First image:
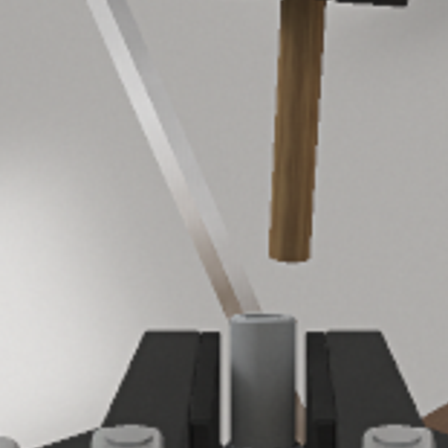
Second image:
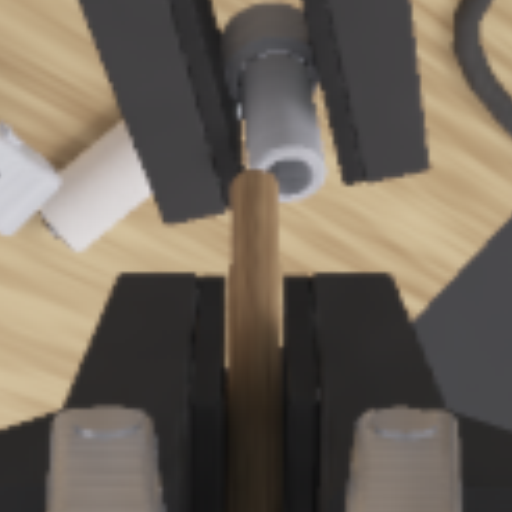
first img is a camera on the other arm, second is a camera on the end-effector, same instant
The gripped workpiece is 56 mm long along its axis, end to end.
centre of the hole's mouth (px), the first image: [263, 316]
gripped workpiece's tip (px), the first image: [289, 256]
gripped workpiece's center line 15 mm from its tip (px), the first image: [296, 125]
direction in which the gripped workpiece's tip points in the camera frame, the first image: [-0.05, 0.92, 0.40]
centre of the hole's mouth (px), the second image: [288, 177]
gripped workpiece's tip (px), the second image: [255, 188]
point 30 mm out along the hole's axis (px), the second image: [319, 388]
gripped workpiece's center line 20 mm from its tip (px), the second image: [254, 302]
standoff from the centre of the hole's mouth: 7.6 mm
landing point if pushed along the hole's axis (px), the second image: [248, 138]
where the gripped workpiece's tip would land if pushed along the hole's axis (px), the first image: [288, 322]
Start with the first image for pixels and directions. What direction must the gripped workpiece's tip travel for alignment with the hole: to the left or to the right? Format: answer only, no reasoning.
left
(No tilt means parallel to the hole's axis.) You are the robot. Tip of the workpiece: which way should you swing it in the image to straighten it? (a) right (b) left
a
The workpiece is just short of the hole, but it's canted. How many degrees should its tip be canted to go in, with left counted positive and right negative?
-3°
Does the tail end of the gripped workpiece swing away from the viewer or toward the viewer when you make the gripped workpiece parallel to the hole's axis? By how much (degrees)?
away, 12°
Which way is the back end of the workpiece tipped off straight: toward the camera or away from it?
The back end is tipped toward the camera.
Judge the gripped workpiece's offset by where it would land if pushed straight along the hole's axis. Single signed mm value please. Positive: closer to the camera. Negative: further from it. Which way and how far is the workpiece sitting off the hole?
6.7
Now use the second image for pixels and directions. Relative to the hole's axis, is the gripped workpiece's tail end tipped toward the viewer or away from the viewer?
toward
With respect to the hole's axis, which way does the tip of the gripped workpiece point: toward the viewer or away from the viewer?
away
